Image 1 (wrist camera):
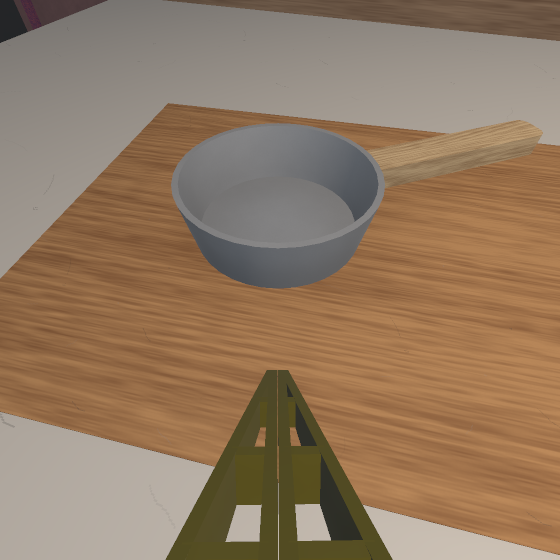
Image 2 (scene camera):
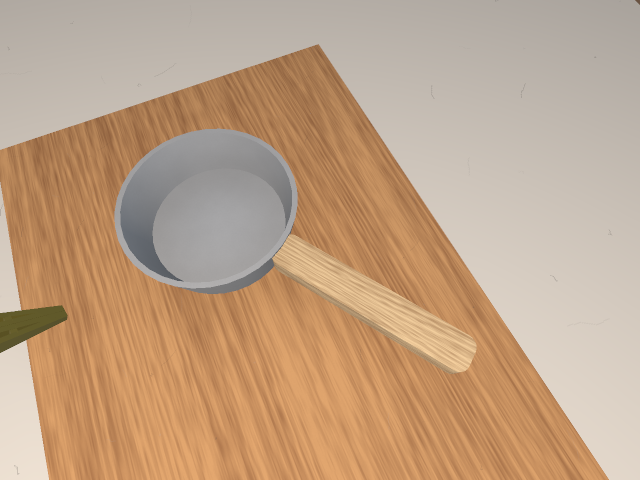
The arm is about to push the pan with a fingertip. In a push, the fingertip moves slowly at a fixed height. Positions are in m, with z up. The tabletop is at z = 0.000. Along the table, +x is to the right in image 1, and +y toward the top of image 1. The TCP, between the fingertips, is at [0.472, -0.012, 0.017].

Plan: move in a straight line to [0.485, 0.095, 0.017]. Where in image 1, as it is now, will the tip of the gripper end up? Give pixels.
[299, 206]

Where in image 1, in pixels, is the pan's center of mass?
[297, 203]

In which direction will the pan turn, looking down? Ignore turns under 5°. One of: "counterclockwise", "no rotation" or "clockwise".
no rotation

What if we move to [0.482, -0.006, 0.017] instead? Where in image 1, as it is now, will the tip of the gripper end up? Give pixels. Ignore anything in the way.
[300, 361]

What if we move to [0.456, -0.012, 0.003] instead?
[239, 389]

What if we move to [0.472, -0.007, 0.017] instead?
[277, 364]

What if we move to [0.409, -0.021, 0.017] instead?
[111, 396]

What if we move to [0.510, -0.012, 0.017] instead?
[369, 375]

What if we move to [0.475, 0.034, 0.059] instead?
[285, 218]
